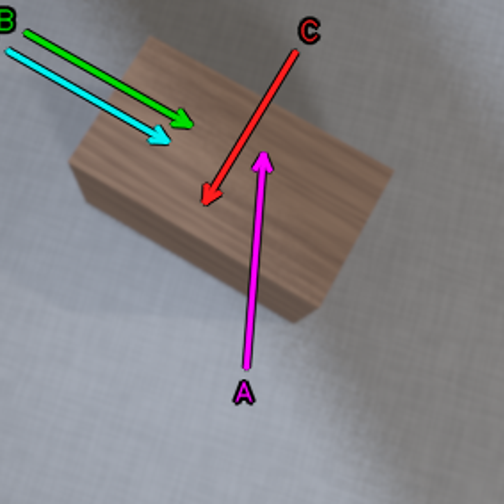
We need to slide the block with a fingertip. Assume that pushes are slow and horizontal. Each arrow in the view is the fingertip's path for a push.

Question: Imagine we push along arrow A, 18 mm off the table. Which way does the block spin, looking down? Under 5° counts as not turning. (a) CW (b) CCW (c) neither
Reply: b
